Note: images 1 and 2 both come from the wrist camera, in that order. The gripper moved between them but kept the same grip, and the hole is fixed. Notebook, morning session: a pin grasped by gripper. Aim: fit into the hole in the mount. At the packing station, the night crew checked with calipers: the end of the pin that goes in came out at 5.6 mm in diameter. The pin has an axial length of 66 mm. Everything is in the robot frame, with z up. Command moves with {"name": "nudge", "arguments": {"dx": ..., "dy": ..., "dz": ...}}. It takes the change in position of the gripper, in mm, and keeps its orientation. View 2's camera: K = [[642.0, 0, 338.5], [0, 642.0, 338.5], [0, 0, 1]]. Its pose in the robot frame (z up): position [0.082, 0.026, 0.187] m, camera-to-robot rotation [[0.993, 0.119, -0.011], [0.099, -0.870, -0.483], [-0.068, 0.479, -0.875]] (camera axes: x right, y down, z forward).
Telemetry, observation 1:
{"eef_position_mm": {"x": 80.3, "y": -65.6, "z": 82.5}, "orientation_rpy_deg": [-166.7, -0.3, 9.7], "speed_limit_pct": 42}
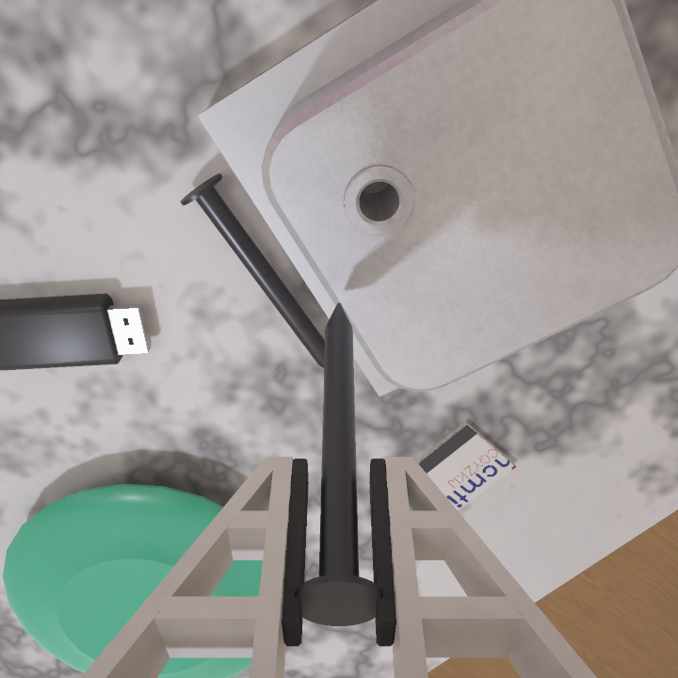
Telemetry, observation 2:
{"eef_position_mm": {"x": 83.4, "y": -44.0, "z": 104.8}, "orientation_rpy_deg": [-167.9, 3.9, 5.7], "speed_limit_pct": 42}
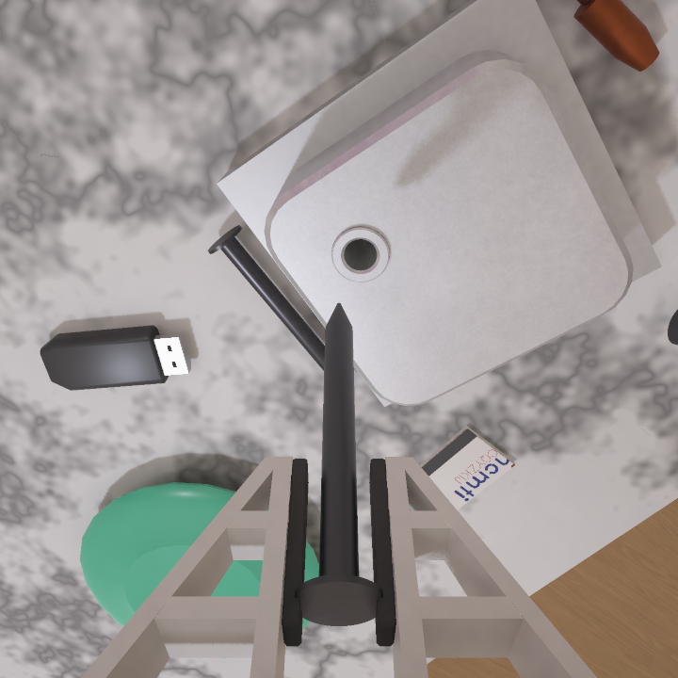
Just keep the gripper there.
{"name": "nudge", "arguments": {"dx": 0.0, "dy": 0.0, "dz": 0.0}}

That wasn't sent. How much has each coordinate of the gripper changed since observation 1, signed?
{"x": 3.1, "y": 21.6, "z": 22.3}
